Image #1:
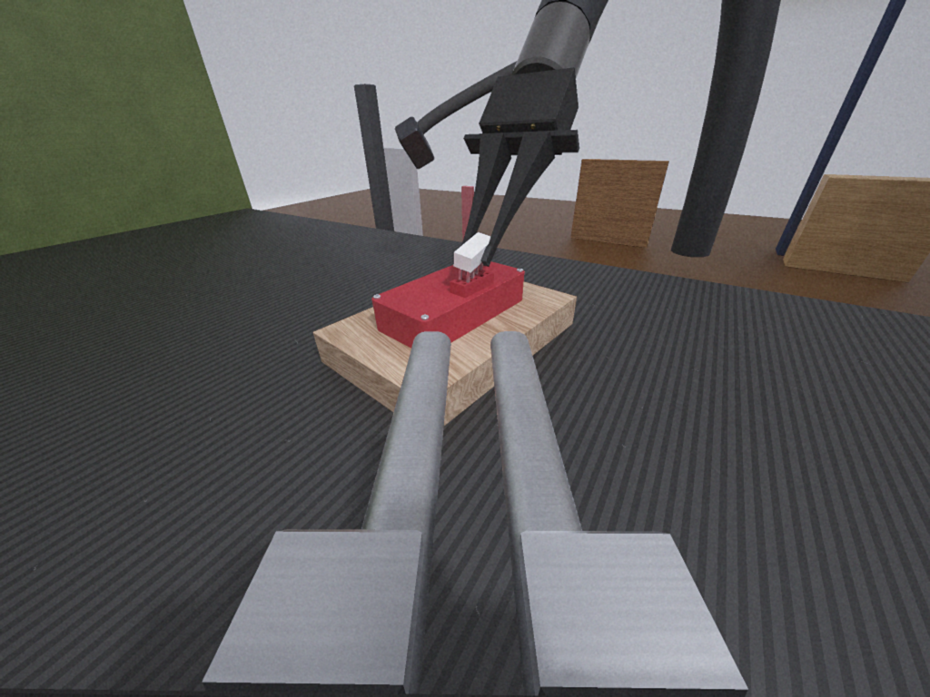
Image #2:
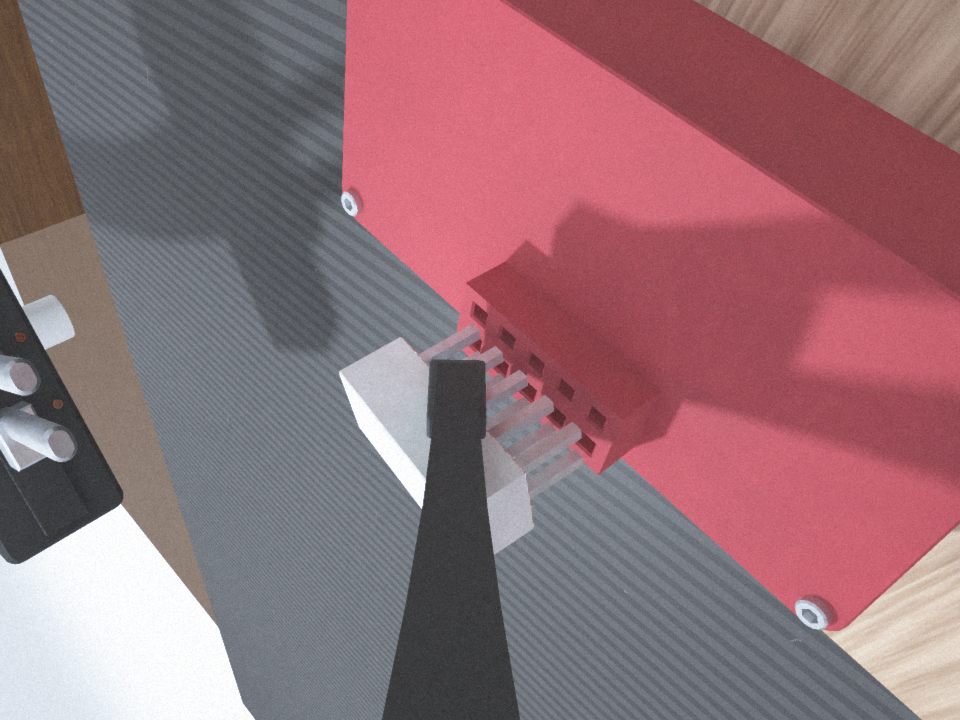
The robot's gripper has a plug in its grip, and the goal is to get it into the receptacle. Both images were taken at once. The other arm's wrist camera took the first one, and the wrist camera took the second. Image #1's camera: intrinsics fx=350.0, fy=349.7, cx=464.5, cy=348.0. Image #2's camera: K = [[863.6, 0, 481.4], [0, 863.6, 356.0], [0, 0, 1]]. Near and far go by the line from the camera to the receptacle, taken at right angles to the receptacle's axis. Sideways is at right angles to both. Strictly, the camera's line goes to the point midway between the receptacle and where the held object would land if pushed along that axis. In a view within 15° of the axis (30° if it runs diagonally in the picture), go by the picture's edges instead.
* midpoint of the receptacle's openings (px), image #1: (472,277)
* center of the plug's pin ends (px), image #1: (473,271)
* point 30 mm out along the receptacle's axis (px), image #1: (472,244)
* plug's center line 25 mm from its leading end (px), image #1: (474,247)
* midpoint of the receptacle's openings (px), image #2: (531,378)
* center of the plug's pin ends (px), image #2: (525,391)
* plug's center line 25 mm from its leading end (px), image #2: (414,459)
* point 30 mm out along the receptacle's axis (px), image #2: (413,455)
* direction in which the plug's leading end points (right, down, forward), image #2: [0.82, -0.48, 0.30]
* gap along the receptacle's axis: 4.0 mm
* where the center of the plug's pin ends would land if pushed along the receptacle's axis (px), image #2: (540,381)
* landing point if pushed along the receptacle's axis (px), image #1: (473,276)
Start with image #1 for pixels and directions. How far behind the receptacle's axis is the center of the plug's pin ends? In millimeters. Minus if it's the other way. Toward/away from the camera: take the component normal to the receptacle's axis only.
2.4
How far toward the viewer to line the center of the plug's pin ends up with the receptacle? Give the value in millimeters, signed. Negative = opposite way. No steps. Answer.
2.4
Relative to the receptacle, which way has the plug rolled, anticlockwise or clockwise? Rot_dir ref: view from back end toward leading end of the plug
anticlockwise
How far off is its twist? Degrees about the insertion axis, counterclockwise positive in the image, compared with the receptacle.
+11
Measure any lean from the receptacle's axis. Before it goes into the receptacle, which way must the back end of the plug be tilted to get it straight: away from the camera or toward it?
The back end must be tilted 14° away from the camera.
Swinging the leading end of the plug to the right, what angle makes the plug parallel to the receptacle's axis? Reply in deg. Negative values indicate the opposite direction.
4
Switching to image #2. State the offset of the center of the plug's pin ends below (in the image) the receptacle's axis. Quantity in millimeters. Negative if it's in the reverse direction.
1.6
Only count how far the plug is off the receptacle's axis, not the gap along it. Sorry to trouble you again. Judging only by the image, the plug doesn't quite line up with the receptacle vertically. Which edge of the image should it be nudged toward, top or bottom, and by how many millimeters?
Top, 1.6 mm
